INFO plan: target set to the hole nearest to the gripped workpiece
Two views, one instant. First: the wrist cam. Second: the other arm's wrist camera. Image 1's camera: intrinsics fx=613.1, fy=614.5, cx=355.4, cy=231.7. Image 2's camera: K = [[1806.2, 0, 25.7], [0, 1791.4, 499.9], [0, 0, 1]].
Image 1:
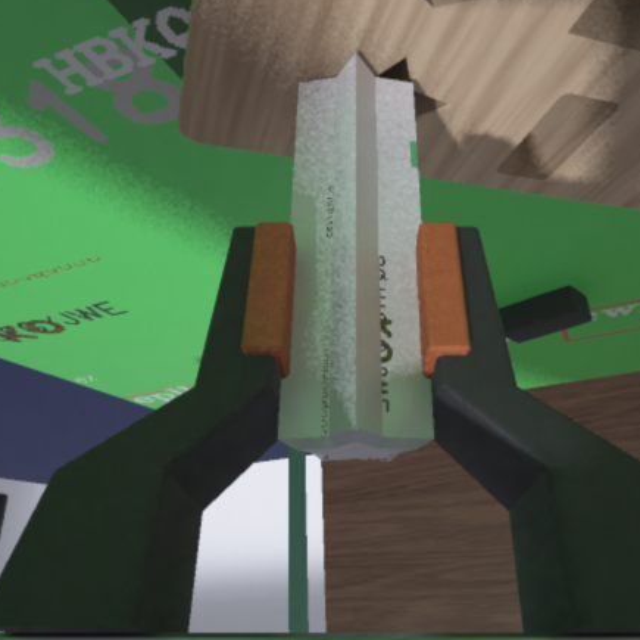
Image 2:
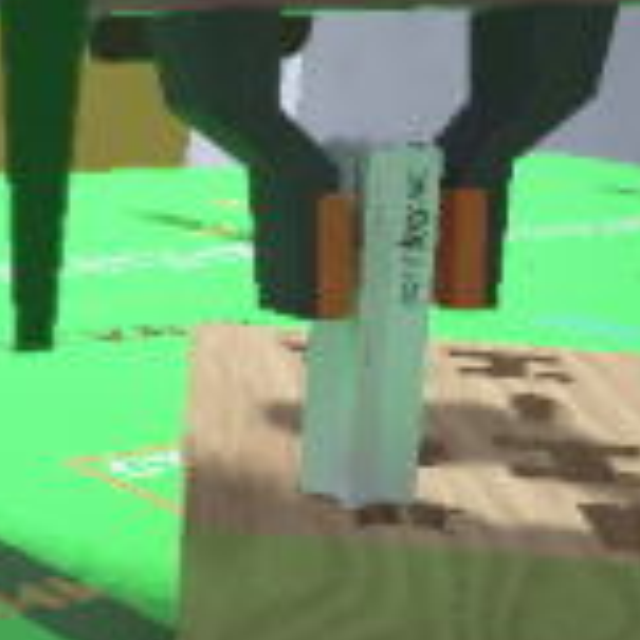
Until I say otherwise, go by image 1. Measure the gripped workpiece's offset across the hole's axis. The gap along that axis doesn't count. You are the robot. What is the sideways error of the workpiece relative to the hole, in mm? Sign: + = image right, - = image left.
-4.1 mm

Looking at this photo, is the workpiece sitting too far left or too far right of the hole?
It's sitting too far left.

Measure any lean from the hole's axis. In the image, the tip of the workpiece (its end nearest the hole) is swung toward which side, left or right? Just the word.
right

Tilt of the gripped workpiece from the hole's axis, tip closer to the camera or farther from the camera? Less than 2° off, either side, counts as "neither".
neither

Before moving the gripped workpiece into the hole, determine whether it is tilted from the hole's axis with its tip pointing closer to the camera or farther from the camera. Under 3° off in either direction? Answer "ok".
ok

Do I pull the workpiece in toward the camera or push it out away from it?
Push it out away from the camera, 6.1 mm.

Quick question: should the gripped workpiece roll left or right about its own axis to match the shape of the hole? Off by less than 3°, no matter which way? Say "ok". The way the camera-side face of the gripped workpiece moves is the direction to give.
right

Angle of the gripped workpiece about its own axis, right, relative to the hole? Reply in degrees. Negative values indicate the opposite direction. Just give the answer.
-19

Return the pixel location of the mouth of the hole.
x=379, y=108

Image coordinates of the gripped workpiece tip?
x=355, y=90

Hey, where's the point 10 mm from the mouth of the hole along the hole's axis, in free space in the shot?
x=383, y=150

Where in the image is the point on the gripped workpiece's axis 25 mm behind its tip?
x=355, y=209

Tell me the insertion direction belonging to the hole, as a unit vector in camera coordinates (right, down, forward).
[-0.06, -0.86, 0.50]

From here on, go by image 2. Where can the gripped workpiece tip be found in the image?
x=360, y=497

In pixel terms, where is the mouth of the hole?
x=397, y=509

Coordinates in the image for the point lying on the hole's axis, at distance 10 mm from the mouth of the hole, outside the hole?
x=404, y=454

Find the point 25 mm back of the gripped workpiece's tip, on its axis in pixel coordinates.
x=369, y=358

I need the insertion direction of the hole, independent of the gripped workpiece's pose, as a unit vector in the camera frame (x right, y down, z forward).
[-0.05, 0.95, 0.31]

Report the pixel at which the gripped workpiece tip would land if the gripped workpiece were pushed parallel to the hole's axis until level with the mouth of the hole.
x=359, y=500

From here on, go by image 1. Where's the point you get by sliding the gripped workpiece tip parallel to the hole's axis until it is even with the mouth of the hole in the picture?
x=355, y=88
